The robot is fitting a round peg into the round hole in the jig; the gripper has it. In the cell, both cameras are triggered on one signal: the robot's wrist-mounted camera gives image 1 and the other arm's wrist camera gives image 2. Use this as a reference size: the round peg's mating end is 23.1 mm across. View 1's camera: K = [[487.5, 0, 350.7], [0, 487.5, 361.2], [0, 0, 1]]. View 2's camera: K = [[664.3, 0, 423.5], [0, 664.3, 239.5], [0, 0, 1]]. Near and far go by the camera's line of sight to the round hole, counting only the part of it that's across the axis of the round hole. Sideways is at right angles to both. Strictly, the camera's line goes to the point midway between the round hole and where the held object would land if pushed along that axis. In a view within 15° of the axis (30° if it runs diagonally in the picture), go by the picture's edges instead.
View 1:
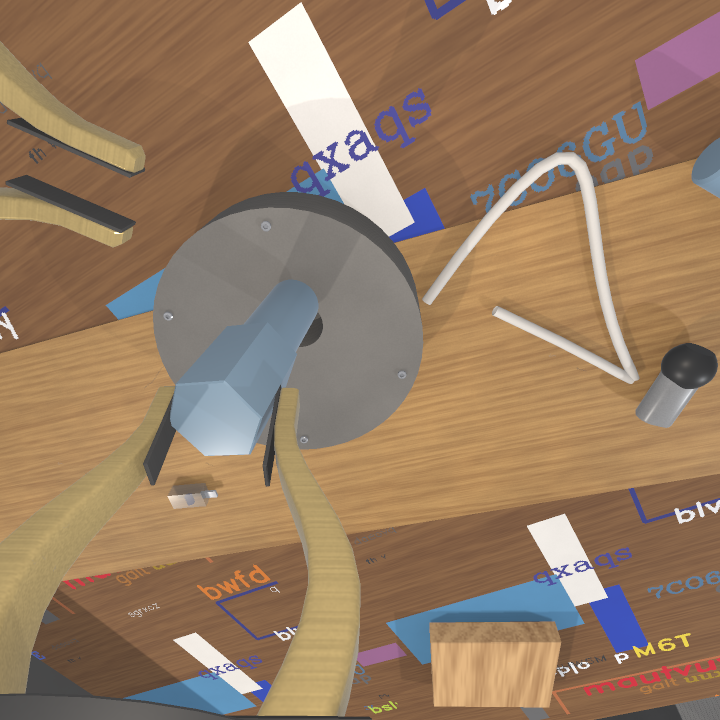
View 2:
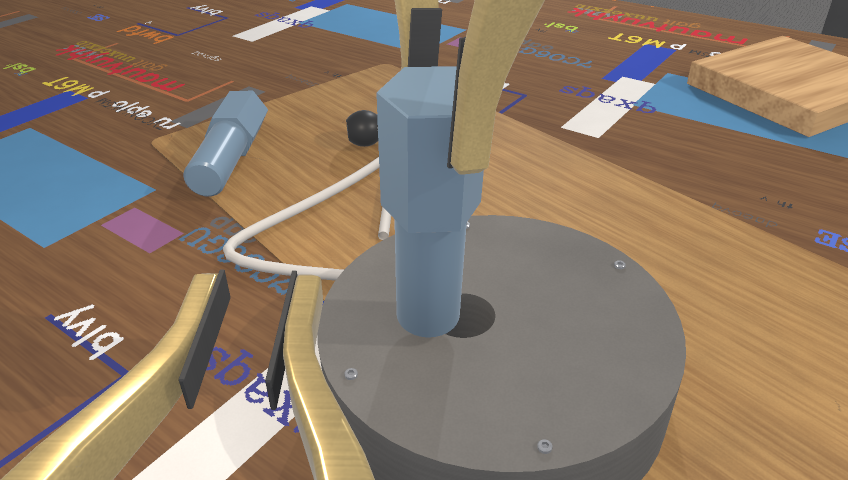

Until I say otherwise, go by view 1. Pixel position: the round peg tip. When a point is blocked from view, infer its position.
[294, 302]
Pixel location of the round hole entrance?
[297, 324]
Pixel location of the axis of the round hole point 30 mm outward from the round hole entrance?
[287, 355]
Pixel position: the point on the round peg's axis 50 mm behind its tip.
[259, 353]
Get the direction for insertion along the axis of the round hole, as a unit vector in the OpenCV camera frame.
[0.06, -0.50, 0.86]
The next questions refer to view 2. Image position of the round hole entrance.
[462, 314]
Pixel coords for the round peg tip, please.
[428, 315]
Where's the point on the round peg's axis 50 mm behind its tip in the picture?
[430, 210]
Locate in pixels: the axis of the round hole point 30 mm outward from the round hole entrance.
[463, 251]
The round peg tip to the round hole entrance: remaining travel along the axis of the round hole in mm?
5.0 mm
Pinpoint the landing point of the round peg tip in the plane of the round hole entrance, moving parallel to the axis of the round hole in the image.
[428, 325]
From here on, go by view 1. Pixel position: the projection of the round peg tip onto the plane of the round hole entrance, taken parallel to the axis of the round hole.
[296, 297]
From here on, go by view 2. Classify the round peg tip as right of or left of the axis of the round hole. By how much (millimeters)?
left, 12.9 mm
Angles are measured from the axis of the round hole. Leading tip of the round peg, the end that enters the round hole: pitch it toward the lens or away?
Toward the lens
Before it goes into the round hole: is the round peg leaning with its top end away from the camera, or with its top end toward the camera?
toward
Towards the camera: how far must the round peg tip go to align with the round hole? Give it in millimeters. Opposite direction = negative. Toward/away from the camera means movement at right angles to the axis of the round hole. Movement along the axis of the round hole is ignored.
-5.7
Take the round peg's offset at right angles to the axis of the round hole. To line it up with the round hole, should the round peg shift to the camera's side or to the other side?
the other side
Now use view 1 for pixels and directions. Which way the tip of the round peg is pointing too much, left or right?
It points too much to the right.
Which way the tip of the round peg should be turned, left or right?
It should be turned to the left.
